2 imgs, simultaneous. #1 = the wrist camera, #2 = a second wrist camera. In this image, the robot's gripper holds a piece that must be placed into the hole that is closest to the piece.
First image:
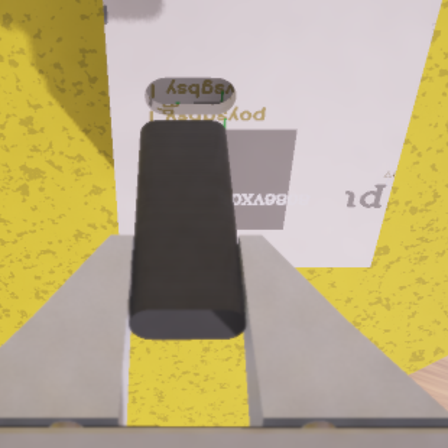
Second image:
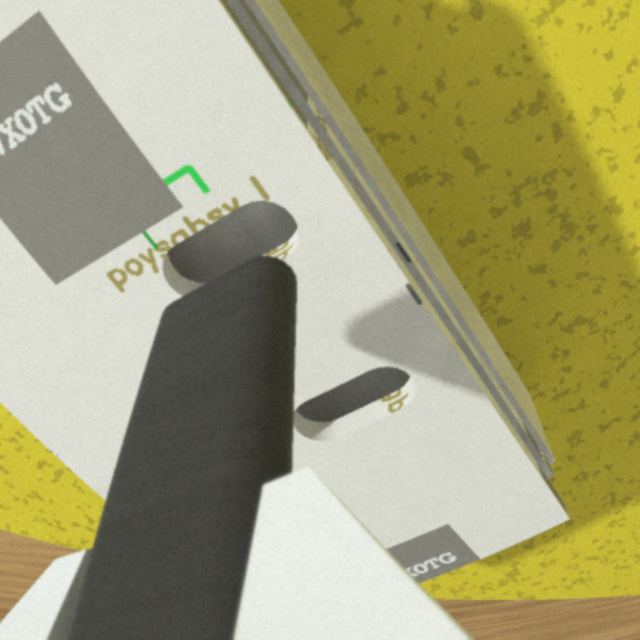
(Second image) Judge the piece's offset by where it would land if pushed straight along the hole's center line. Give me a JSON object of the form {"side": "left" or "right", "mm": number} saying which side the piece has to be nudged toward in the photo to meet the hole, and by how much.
{"side": "left", "mm": 1}
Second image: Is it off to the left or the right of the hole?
right
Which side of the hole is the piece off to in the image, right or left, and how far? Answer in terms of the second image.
Right, 1 mm
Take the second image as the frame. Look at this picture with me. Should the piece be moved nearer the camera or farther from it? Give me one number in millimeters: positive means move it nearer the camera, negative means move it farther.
-2 mm
